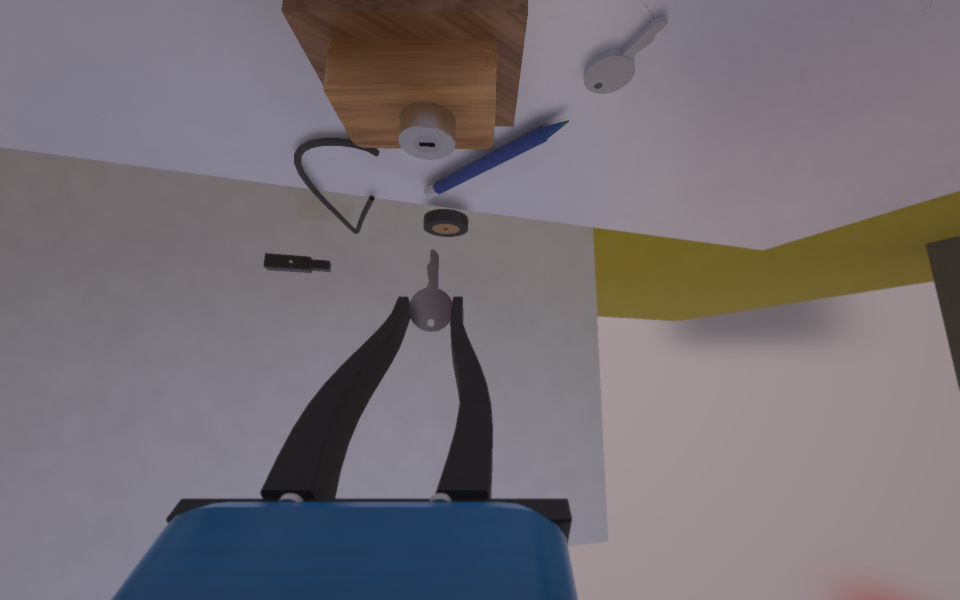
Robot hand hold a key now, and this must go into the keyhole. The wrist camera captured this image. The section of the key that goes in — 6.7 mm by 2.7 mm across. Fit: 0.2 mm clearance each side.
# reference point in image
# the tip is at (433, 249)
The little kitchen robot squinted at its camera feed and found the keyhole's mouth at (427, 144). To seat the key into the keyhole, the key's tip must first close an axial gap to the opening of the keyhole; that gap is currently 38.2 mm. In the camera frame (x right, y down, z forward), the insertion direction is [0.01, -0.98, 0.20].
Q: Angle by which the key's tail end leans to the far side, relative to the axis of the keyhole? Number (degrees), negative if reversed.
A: +13
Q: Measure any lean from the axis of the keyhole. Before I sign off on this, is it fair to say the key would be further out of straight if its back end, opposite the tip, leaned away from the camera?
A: Yes
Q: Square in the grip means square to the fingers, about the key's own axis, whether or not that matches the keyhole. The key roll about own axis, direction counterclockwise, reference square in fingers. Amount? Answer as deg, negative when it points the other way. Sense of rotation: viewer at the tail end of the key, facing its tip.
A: 0
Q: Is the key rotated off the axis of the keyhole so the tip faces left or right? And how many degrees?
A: Left, 1 degree
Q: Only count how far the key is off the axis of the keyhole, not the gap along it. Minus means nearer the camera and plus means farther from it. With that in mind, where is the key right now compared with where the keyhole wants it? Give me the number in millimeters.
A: +34 mm
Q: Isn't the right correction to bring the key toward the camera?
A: Yes
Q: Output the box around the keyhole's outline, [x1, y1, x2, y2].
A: [418, 142, 435, 146]
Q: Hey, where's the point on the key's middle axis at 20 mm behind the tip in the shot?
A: (432, 288)
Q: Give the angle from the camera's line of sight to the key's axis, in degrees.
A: 85 degrees
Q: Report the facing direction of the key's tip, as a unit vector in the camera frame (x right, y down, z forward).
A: [0.03, -1.00, -0.04]
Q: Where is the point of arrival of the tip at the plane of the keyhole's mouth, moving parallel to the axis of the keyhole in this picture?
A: (435, 182)
